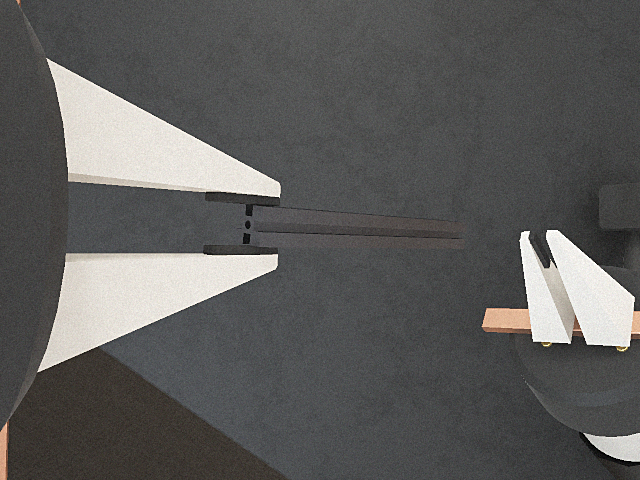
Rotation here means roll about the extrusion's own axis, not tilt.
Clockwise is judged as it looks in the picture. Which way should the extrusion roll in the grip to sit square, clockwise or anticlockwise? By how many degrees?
Anticlockwise, 4.5 degrees

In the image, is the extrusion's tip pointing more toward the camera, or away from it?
Away

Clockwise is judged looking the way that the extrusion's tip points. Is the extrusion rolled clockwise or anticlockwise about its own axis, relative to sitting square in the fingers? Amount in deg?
Clockwise, 4.5 degrees
